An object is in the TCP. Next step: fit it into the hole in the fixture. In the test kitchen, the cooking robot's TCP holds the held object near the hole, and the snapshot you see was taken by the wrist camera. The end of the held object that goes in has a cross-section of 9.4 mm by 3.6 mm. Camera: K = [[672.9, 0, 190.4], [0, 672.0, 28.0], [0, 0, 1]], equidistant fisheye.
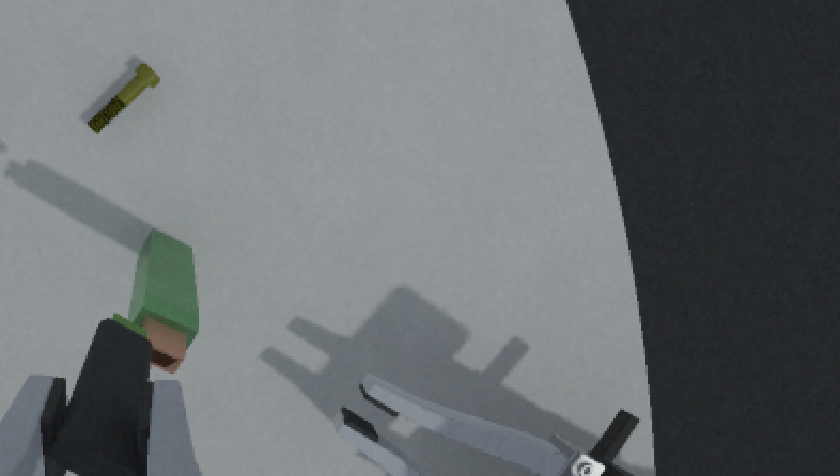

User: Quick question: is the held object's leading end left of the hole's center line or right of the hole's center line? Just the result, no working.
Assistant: left

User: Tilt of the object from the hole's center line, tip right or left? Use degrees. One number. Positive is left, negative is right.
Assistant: 1

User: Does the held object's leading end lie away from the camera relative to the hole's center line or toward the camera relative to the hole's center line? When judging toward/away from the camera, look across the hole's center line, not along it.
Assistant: toward

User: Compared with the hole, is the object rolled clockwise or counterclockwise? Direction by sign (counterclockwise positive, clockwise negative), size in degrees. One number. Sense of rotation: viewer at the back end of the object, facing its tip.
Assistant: -3

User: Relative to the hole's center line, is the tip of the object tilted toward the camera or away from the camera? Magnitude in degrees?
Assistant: 13 deg away

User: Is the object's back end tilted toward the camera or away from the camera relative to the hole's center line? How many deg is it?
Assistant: 13 deg toward
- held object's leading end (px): (127, 326)
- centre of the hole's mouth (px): (157, 357)
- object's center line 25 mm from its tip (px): (118, 364)
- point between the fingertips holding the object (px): (105, 418)
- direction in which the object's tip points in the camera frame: [-0.01, 0.11, 0.99]
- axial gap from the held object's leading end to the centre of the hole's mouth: 1.7 mm
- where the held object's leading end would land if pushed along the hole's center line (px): (128, 323)
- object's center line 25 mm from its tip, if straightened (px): (112, 386)
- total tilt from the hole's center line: 13 deg
